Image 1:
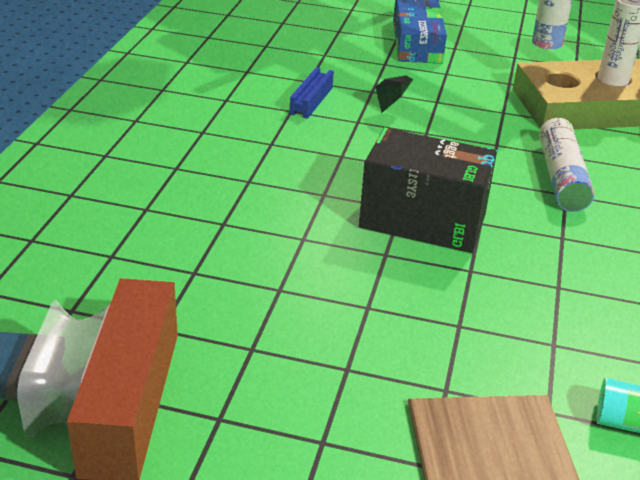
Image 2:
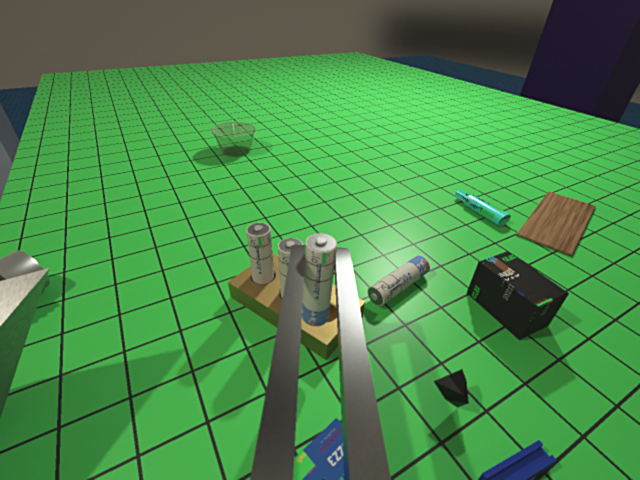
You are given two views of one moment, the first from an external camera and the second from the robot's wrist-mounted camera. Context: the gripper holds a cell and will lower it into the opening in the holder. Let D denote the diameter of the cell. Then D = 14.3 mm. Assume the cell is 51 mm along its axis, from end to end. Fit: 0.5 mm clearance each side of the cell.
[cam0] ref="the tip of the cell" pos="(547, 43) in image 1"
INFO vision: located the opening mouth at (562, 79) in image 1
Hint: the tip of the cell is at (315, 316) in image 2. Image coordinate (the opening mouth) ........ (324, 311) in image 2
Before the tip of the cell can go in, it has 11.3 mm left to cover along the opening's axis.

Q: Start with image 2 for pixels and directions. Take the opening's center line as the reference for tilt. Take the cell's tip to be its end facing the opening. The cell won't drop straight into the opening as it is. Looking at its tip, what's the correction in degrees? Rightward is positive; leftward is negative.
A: +2°
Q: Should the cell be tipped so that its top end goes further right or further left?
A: left
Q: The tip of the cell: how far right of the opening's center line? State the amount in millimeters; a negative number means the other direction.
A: -5
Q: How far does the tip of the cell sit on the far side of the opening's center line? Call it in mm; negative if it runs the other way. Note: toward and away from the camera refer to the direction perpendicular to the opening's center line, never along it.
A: -14
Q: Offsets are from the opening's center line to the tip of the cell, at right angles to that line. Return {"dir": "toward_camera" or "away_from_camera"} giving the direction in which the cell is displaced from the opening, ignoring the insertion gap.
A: {"dir": "toward_camera"}
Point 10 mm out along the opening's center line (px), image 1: (566, 59)
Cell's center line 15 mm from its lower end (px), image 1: (553, 12)
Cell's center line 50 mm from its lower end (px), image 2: (321, 242)
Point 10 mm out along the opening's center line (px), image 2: (325, 299)
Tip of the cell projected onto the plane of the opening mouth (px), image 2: (315, 330)
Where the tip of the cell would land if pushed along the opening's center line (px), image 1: (542, 65)
